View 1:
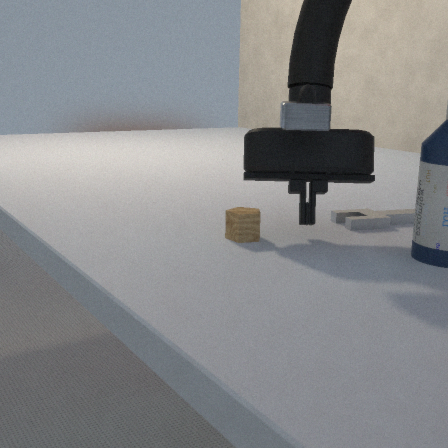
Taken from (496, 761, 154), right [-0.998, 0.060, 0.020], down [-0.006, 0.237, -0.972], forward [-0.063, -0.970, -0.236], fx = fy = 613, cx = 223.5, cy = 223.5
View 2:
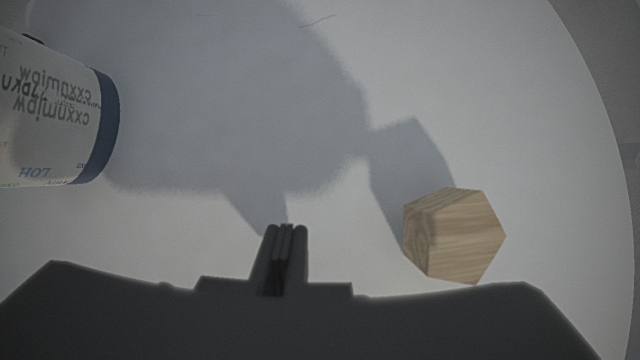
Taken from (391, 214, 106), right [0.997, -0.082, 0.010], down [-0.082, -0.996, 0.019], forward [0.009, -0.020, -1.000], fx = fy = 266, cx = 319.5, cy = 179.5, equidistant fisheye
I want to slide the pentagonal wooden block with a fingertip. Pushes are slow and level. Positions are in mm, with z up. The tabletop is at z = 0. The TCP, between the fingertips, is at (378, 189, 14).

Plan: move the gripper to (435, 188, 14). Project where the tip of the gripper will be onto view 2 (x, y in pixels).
(439, 234)

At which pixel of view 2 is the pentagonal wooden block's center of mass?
(449, 233)

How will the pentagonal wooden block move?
It slides along with almost no turn.

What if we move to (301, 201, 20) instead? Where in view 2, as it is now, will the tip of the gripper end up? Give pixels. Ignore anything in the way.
(107, 225)

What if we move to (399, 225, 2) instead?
(334, 146)
